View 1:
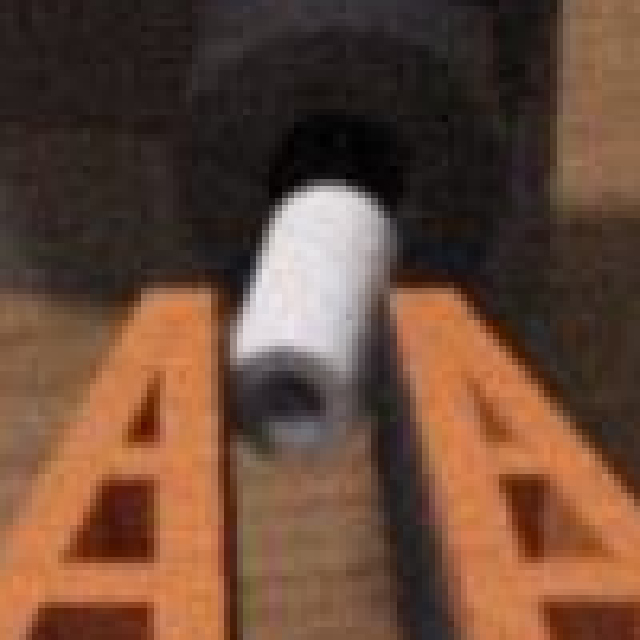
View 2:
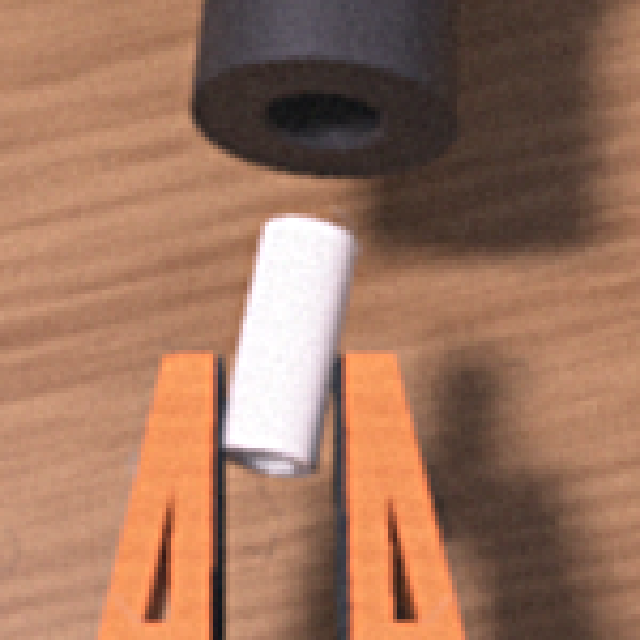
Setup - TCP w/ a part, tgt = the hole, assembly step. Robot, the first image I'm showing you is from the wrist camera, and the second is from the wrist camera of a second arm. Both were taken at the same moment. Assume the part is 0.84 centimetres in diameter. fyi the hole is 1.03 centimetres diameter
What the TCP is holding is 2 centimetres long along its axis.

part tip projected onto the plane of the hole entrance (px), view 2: [321, 117]
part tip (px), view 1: [333, 244]
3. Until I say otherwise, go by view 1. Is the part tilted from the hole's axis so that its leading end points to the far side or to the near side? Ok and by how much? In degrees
near side, 2.2 degrees
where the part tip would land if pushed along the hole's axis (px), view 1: [336, 171]
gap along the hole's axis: 11.8 mm
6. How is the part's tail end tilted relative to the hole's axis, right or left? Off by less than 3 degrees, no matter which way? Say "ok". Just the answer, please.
left
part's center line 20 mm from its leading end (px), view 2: [267, 460]
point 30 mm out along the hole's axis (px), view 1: [329, 394]
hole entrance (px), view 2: [323, 122]
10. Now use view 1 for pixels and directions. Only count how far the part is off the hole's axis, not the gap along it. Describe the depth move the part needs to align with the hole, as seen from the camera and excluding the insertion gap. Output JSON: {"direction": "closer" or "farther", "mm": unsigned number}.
{"direction": "farther", "mm": 0.9}
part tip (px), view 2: [311, 238]
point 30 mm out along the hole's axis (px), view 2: [297, 443]
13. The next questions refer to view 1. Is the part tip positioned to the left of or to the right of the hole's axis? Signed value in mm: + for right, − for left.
-0.2
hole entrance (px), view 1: [339, 183]
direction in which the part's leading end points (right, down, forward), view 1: [0.19, -0.29, 0.94]
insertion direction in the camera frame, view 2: [0.10, -0.86, 0.49]
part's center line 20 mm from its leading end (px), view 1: [288, 403]
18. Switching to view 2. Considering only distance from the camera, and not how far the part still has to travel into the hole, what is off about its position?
It is too close to the camera
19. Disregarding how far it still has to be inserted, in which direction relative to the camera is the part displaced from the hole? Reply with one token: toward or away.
toward
